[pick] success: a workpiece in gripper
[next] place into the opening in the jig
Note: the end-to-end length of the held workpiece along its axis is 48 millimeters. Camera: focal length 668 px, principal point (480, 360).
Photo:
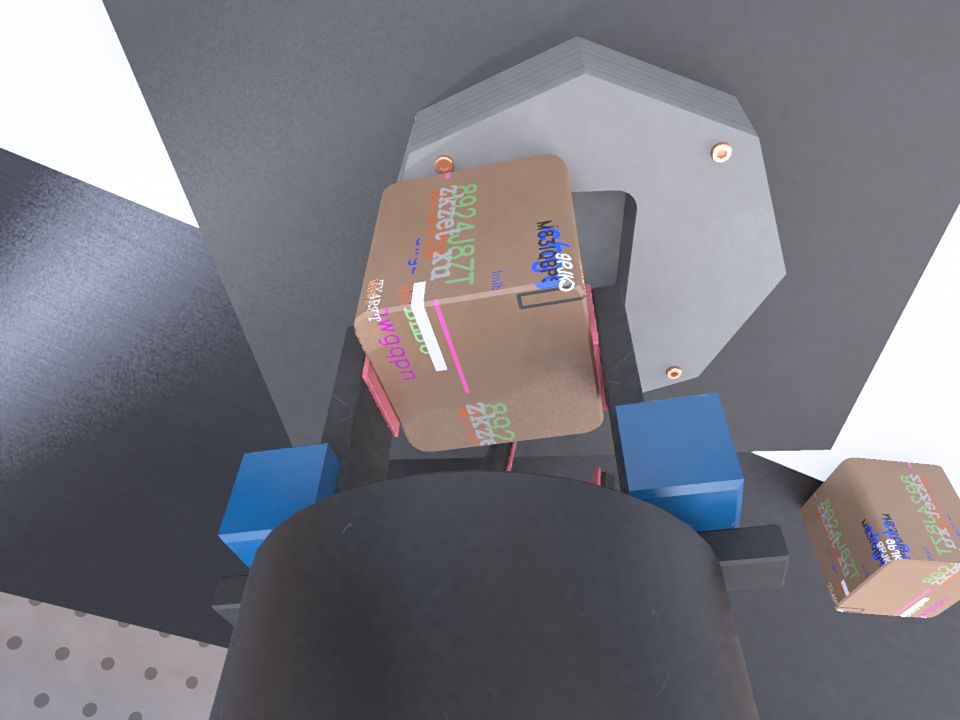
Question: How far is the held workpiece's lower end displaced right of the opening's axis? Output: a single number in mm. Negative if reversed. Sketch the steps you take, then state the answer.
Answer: Leading end at (488, 244), opening at (541, 269)
Gap along the axis ≈ 1.6 mm
Pushed straight in, it lands at (488, 241)
Its miss has a component of 52.0 px left
Scale that way ≈ 3.72 px/mm
Offset = 52.0 / 3.72 = 14.0 mm
=> -14.0
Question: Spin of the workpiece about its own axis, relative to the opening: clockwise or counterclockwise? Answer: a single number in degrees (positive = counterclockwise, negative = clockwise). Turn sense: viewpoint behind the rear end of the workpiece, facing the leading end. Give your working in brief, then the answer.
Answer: Across its leading end, its midline runs from (407, 259) to (573, 230)
Matched to the opening, that would run from (404, 248) to (574, 241)
So it's rolled about 9° counterclockwise
=> 9
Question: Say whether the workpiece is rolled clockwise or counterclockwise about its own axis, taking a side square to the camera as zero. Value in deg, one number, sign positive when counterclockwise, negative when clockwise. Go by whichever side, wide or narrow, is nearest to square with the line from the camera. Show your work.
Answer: Across its leading end, its midline runs from (407, 259) to (573, 230)
Square to the camera, that would run from (403, 243) to (573, 245)
So it's rolled about 13° counterclockwise
=> 13
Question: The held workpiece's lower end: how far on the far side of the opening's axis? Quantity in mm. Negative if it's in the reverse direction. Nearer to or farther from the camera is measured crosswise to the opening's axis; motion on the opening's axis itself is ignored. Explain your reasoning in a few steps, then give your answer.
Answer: Leading end at (488, 244), opening at (541, 269)
Gap along the axis ≈ 1.6 mm
Pushed straight in, it lands at (488, 241)
Its miss has a component of 30.6 px closer to the camera
Scale that way ≈ 3.01 px/mm
Offset = 30.6 / 3.01 = 10.2 mm
=> -10.2
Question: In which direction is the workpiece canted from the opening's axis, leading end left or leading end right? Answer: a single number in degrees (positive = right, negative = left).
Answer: 0
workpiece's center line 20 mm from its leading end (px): (488, 294)
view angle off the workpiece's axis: 36°
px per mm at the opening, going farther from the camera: 2.9
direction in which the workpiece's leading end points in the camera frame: [0.02, -0.72, 0.70]
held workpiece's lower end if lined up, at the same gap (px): (542, 273)
